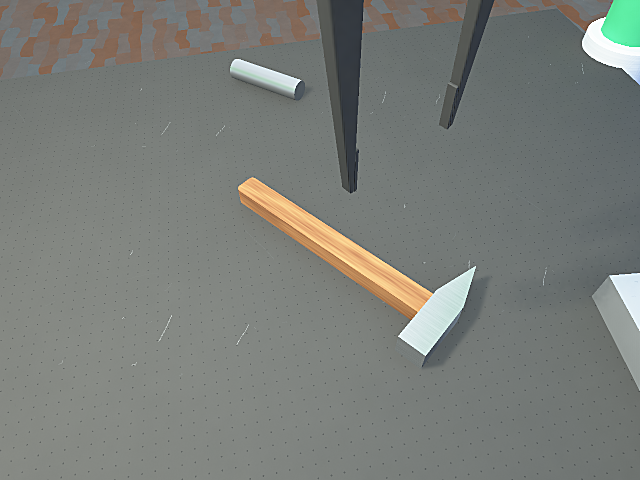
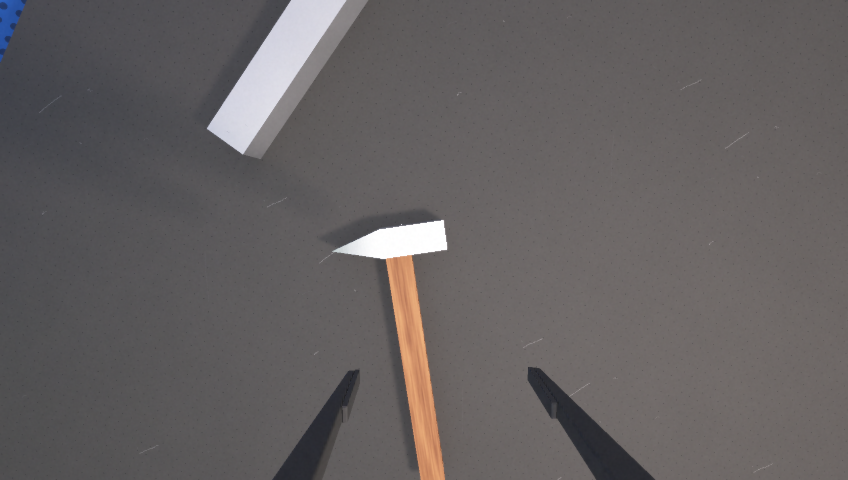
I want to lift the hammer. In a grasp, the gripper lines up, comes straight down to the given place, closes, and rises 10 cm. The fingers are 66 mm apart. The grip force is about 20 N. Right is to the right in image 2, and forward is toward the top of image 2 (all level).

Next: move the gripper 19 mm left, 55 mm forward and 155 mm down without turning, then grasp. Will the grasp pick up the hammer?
No.

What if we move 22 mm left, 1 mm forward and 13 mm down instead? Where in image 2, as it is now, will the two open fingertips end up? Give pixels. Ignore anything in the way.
[313, 358] and [467, 356]
